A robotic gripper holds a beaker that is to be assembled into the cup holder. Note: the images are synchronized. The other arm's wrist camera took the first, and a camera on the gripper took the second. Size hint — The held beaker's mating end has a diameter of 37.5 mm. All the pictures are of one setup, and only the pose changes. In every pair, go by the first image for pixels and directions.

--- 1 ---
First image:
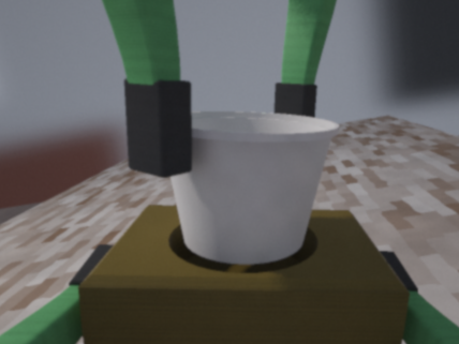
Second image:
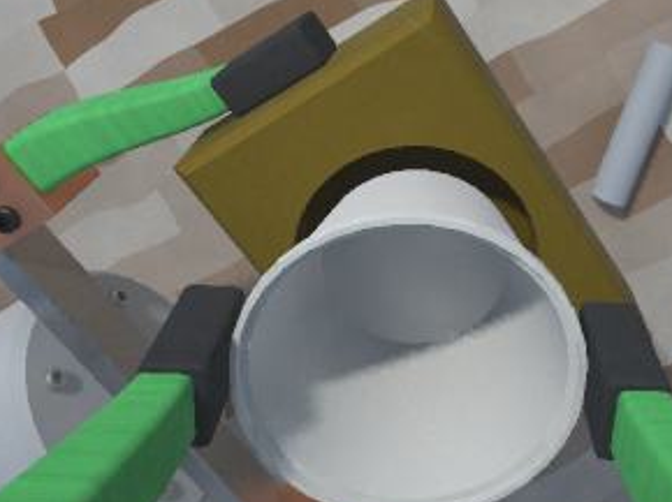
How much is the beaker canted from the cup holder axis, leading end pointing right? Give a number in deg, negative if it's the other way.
0

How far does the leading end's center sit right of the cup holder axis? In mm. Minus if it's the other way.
0.0

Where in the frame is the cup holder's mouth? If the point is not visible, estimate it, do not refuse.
(244, 236)

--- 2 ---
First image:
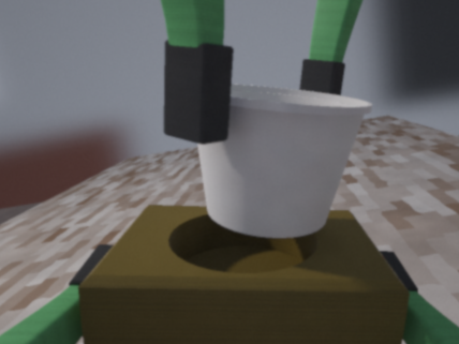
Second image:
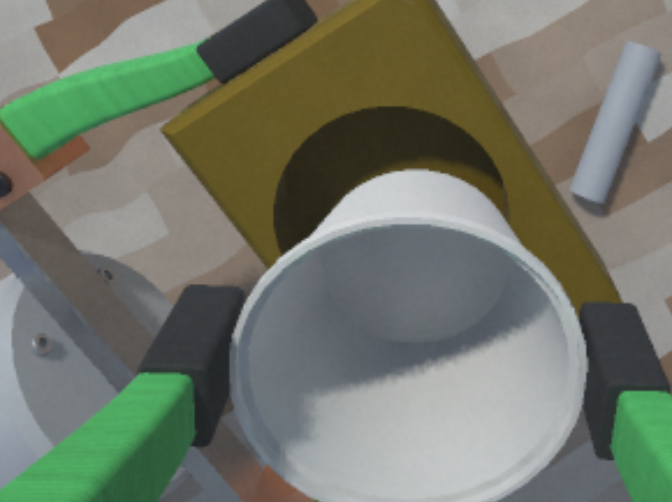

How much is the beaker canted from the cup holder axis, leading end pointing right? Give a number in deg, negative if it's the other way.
-3

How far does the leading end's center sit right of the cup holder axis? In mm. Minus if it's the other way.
6.9

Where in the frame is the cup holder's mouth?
(244, 236)

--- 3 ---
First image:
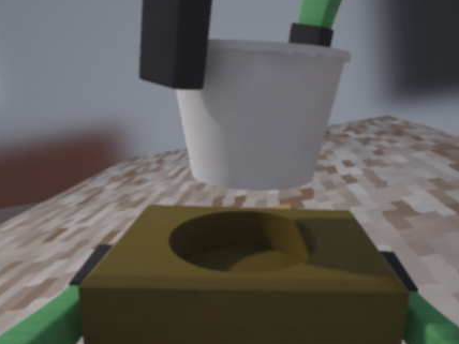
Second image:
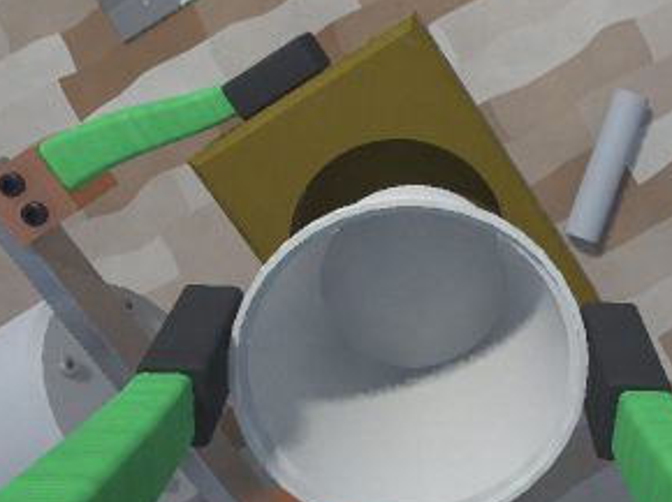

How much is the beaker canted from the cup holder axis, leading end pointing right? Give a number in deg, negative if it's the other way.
0

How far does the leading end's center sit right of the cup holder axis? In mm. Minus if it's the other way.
2.2

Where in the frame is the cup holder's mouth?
(244, 236)
